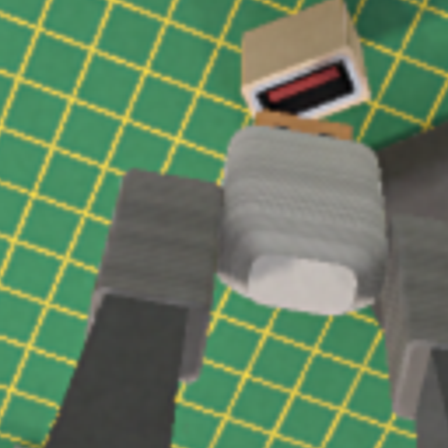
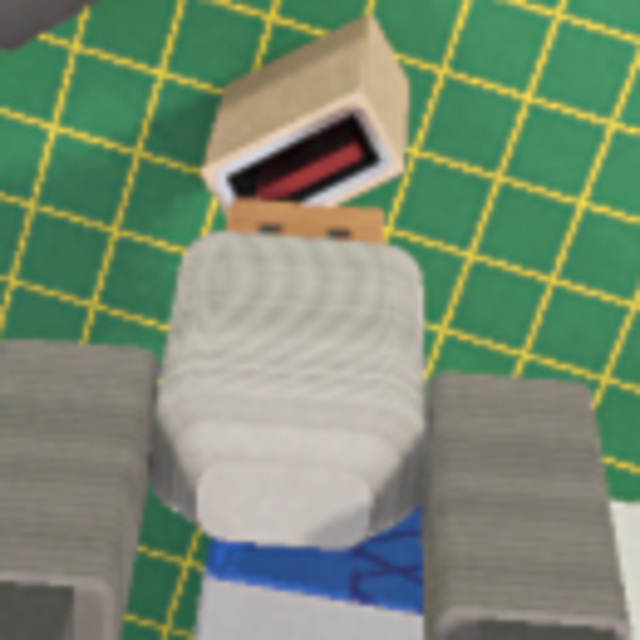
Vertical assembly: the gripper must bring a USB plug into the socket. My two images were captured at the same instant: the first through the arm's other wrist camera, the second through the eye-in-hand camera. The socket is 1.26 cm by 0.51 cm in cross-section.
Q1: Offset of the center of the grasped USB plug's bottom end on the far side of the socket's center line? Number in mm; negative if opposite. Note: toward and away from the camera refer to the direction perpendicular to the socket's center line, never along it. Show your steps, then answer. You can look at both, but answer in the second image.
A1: The second image: tip at (305,229), socket at (302,169)
The first image: tip at (301,133), socket at (306,92)
Let g be the gap along the axis, d the offset away from the second image's camera, and s the offset to the right in the second image
s ≈ 1.0 mm
In the second image it looks 4.6 mm out along the axis: 0.35 g + 0.94 d - 0.01 s = 4.6
In the first image it looks 5.0 mm out along the axis: 0.35 g - 0.88 d - 0.32 s = 5.0
Solving: g = 14.2 mm, d = -0.4 mm
Final answer: -0.4
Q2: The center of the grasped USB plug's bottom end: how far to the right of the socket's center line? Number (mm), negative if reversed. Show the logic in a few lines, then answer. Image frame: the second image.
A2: Tip at (305,229), socket at (302,169)
Gap along the axis ≈ 14.0 mm
Pushed straight in, it lands at (314,167)
Its miss has a component of 11.6 px to the right
Scale that way ≈ 11.89 px/mm
Offset = 11.6 / 11.89 = 1.0 mm
Final answer: +1.0
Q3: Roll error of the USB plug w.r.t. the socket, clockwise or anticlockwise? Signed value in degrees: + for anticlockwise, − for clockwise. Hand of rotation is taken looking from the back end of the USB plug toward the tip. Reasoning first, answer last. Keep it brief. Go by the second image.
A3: Across its tip, its midline runs from (229,223) to (381,235)
Matched to the socket, that would run from (238,261) to (372,196)
So it's rolled about 32° clockwise
Final answer: -32
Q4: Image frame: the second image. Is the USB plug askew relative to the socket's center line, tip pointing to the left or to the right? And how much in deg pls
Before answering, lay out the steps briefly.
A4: Tip at (305,229)
30 mm back along its center line: (291,403)
If it were straight, that would be at (279,394)
The difference has a component of 13.8 px to the right
At about 14.83 px/mm, that's 13.8 / 14.83 = 0.9 mm
Its back end leans asin(0.9 / 30) = 2° that way, so its tip points to the left
Final answer: 2 degrees left
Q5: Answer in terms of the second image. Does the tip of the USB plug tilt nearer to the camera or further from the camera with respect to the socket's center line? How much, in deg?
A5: 1 degree nearer
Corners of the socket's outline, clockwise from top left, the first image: (254,92), (343,58), (357,92), (269,126)
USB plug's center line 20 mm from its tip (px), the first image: (301,194)
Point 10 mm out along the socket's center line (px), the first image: (308,120)
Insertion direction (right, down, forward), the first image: [-0.03, -0.39, 0.92]
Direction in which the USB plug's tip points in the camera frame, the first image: [-0.01, -0.37, 0.93]
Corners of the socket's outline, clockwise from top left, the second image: (222,176), (354,111), (383,163), (251,227)
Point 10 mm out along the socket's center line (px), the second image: (295,213)
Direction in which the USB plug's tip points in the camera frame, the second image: [0.03, -0.45, 0.89]
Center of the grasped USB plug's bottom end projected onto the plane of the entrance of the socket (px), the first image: (298,93)
